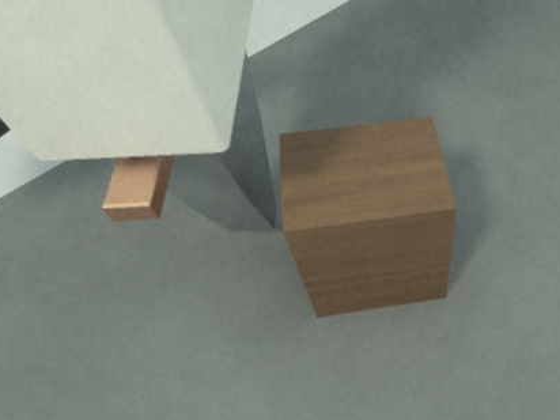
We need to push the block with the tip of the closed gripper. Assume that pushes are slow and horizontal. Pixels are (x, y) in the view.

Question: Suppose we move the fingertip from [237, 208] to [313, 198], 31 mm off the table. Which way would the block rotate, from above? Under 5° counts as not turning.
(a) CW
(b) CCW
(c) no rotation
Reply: a
